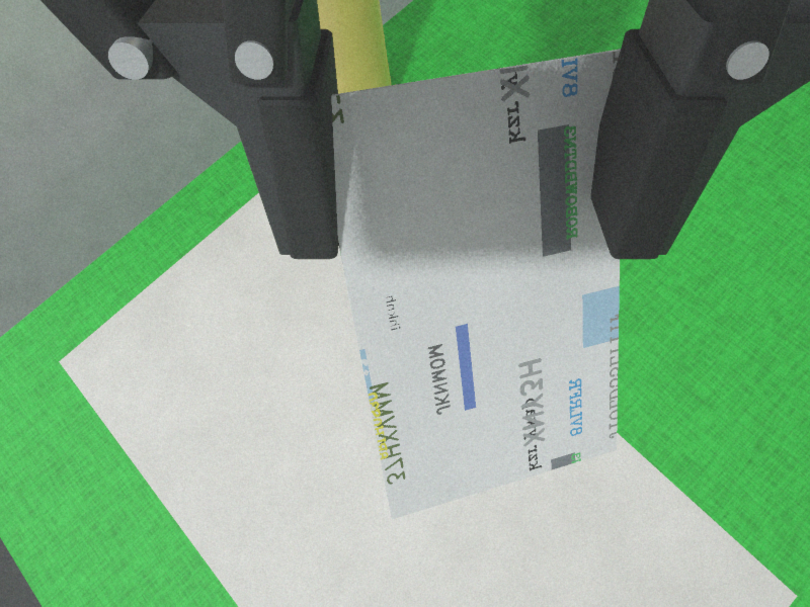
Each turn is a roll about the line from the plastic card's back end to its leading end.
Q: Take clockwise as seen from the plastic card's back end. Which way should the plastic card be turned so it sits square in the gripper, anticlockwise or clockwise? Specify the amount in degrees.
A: Clockwise, 15.3°

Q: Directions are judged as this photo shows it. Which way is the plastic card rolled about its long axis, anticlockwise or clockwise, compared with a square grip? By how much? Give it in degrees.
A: Anticlockwise, 15.3°

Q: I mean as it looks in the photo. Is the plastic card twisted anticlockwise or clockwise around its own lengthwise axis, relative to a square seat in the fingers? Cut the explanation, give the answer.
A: Anticlockwise

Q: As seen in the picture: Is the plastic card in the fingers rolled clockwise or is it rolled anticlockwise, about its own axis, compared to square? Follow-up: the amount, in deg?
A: Anticlockwise, 15.3°
